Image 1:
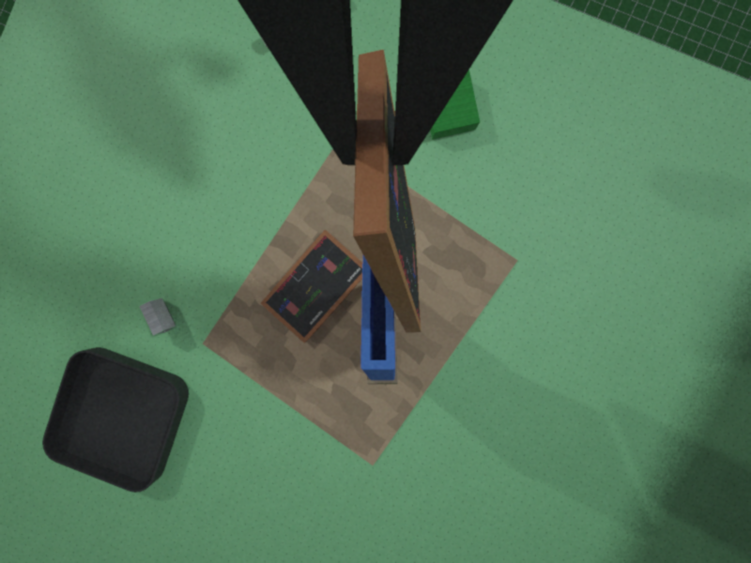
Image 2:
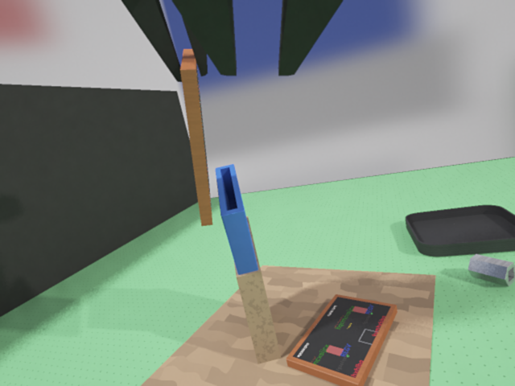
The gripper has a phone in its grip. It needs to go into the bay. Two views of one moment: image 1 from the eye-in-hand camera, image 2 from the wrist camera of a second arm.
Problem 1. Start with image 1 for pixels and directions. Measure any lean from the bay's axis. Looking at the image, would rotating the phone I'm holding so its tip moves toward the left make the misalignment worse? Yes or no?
No
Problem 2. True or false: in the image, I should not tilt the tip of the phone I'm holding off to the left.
False
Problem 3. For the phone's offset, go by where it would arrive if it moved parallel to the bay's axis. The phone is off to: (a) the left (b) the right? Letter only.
b
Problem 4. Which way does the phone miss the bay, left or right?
right
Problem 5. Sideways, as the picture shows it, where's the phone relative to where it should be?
Too far right
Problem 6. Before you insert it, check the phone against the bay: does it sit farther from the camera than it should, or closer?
Farther
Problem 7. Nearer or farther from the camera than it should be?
farther
